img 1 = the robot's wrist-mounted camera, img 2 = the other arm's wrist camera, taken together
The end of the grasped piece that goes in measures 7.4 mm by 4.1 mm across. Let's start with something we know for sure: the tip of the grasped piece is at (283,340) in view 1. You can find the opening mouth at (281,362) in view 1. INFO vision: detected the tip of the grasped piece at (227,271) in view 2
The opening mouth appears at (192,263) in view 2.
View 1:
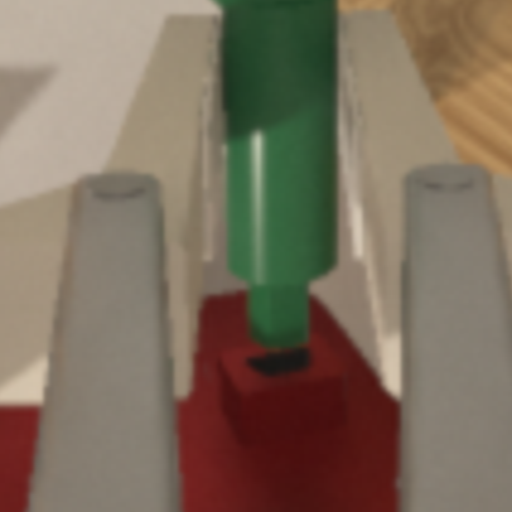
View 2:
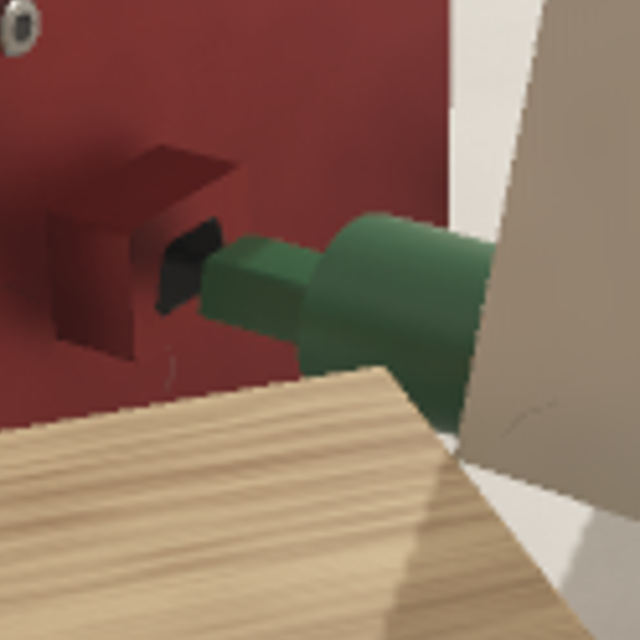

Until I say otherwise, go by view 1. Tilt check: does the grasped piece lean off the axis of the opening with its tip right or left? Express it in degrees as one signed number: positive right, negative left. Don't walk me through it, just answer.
0

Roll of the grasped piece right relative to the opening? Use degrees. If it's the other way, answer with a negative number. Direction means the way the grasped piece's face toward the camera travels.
0

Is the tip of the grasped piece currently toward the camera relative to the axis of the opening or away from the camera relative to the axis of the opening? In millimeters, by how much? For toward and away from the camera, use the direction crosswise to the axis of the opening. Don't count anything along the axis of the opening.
Toward, 0.2 mm

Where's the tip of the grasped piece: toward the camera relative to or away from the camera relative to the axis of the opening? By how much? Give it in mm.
Toward, 0.2 mm

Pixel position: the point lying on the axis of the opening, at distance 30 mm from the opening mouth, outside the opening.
(278,132)

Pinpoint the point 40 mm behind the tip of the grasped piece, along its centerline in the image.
(279,24)

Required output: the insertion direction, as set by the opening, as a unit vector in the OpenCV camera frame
[0.01, 0.96, 0.28]

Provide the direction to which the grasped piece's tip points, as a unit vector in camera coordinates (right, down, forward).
[0.01, 0.96, 0.28]

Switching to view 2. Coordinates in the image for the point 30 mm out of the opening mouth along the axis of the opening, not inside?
(571,368)

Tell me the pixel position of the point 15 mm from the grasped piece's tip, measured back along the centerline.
(411,322)

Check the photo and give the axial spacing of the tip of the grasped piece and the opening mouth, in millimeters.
3.1 mm

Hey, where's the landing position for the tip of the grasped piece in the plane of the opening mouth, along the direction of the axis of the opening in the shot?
(191,261)

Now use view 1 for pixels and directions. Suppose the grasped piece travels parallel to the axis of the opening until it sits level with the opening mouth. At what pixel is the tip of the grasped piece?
(283,363)
